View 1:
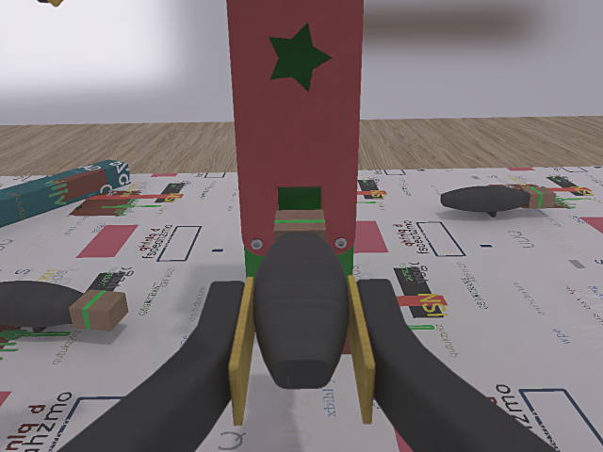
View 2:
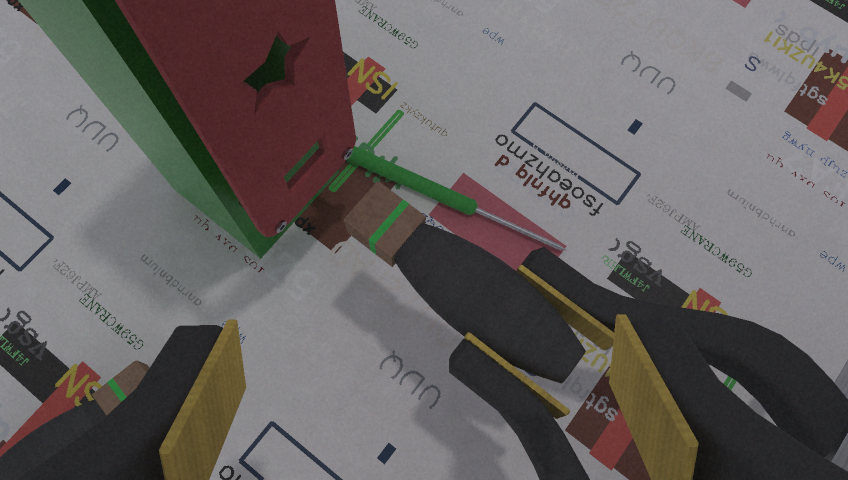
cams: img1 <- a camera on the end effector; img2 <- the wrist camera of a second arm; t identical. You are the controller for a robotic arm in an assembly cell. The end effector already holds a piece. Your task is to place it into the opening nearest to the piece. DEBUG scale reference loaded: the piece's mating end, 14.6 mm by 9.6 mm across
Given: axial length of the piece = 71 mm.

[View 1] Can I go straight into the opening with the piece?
Yes. It's lined up and straight, so push it straight in.
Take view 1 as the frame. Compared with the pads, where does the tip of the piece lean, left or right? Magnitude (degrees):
0.0 degrees
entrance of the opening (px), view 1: (299, 201)
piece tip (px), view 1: (299, 223)
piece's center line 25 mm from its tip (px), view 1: (300, 259)
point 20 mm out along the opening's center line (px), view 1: (299, 223)
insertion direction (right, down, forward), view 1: [0.00, -0.39, 0.92]
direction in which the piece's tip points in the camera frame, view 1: [0.00, -0.39, 0.92]
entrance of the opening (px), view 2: (306, 164)
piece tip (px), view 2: (361, 206)
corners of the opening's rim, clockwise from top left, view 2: (322, 137), (326, 153), (291, 191), (285, 176)
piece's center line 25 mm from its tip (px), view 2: (432, 260)
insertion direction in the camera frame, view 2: [-0.78, -0.59, 0.18]
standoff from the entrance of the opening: 20 mm
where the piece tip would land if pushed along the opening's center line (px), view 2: (306, 164)
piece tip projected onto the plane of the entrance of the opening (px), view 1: (299, 201)
